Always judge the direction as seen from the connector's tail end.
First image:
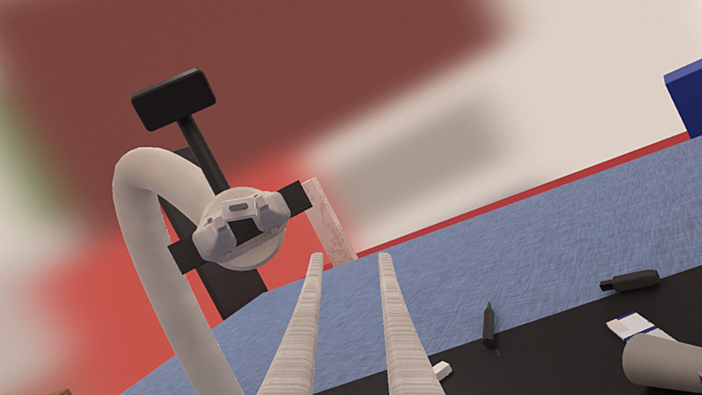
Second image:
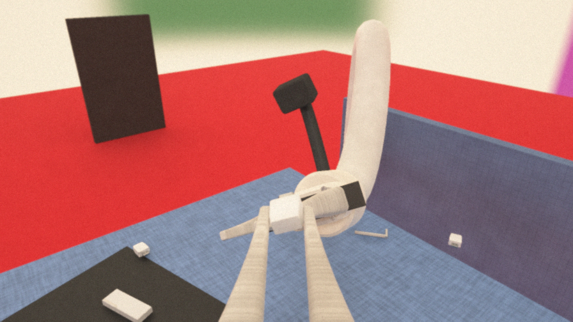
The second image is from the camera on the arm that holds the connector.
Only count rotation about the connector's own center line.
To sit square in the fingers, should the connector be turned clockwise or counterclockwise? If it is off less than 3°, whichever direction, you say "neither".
Clockwise
